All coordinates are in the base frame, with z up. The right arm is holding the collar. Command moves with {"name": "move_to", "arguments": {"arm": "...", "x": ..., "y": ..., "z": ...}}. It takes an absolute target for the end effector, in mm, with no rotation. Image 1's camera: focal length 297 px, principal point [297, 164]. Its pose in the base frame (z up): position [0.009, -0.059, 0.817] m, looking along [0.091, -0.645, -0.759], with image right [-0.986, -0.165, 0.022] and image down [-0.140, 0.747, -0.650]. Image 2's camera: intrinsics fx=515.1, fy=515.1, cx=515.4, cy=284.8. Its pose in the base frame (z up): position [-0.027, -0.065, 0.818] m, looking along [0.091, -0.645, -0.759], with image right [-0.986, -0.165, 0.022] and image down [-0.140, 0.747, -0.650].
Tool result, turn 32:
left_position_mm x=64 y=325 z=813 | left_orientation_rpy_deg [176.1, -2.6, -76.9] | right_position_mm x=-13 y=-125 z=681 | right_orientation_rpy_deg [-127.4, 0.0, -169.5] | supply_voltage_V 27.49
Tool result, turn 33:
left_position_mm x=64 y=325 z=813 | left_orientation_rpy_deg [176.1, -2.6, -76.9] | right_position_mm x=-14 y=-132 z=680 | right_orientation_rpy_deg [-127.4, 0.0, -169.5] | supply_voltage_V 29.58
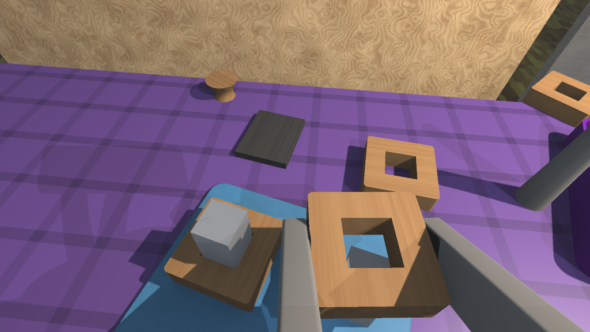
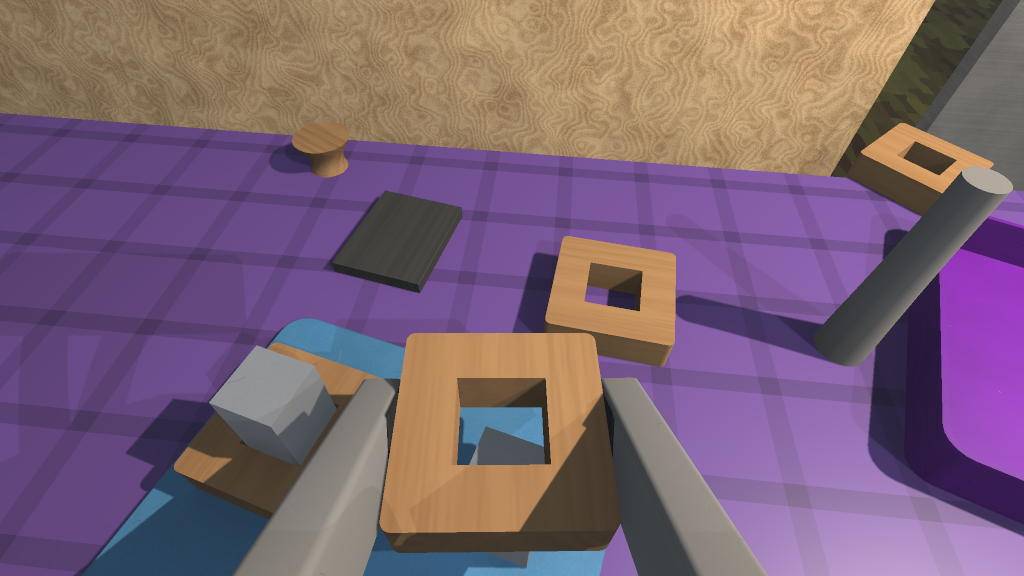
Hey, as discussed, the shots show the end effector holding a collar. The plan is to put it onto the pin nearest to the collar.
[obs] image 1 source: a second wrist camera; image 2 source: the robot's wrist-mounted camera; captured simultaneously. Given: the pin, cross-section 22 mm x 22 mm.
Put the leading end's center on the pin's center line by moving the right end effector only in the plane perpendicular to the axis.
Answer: {"name": "move_to", "arguments": {"arm": "right", "x": -17, "y": -126, "z": 680}}
